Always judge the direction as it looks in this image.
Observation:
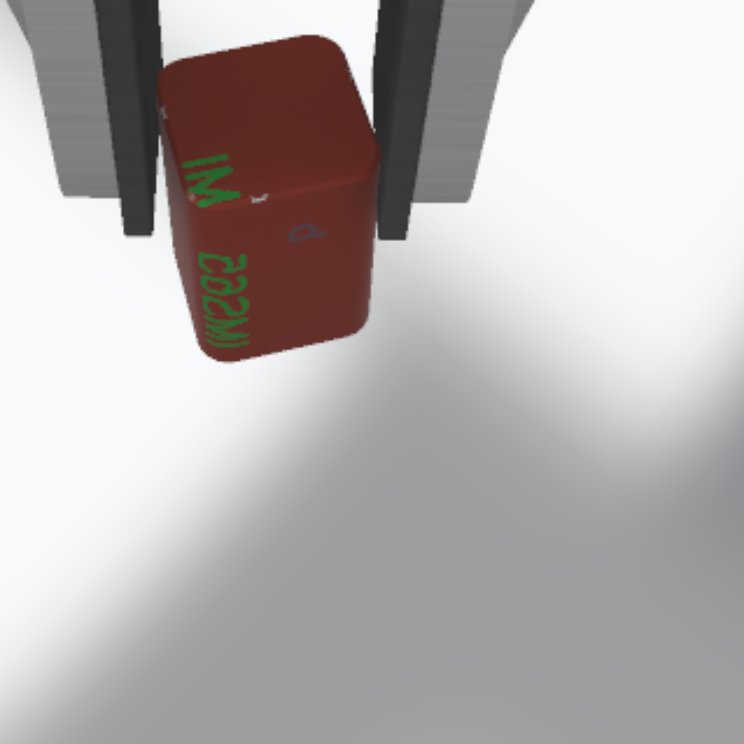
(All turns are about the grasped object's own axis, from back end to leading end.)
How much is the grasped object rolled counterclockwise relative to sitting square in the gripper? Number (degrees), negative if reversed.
15
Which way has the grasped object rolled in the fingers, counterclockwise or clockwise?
counterclockwise
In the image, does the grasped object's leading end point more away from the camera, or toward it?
away
